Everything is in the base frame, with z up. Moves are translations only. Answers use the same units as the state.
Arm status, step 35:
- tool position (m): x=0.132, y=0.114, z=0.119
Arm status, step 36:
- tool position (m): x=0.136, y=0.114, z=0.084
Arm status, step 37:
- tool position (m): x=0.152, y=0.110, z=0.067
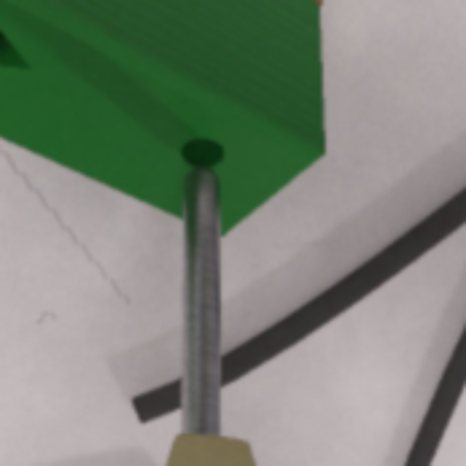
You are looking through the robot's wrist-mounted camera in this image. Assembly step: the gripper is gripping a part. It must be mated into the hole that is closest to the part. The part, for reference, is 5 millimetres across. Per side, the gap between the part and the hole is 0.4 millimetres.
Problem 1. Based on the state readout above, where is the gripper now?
x=0.152, y=0.110, z=0.067
